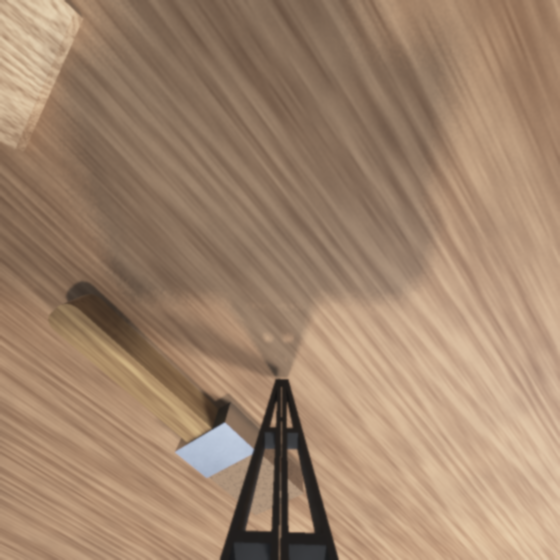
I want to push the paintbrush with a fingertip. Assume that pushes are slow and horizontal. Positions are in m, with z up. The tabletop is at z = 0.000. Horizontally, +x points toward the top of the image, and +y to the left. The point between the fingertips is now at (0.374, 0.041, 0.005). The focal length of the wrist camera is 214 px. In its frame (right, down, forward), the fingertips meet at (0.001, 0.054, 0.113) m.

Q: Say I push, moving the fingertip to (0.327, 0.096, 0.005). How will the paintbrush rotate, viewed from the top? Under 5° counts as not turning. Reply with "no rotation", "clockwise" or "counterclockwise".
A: clockwise
